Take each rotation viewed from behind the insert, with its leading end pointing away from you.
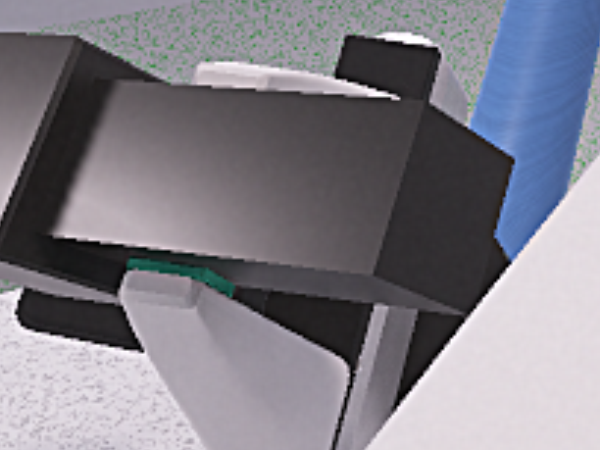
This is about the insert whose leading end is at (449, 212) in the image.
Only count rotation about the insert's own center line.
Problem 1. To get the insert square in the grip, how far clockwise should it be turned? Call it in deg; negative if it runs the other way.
-0.9
